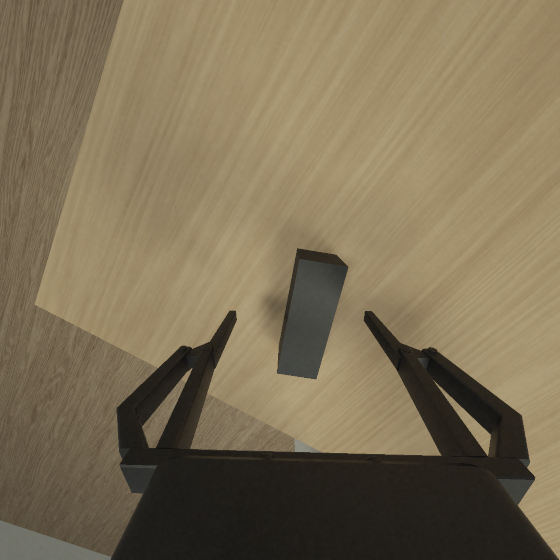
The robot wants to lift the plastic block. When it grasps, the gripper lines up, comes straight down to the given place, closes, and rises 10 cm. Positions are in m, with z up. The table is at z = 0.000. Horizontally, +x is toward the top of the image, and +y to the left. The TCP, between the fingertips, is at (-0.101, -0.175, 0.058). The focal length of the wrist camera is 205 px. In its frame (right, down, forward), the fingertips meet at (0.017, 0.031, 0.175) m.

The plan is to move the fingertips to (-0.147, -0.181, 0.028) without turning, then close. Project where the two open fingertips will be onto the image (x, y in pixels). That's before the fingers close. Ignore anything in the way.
(251, 339) and (353, 339)

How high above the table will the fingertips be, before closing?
0.028 m

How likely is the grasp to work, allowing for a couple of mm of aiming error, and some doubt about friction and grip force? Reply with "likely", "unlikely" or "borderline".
likely
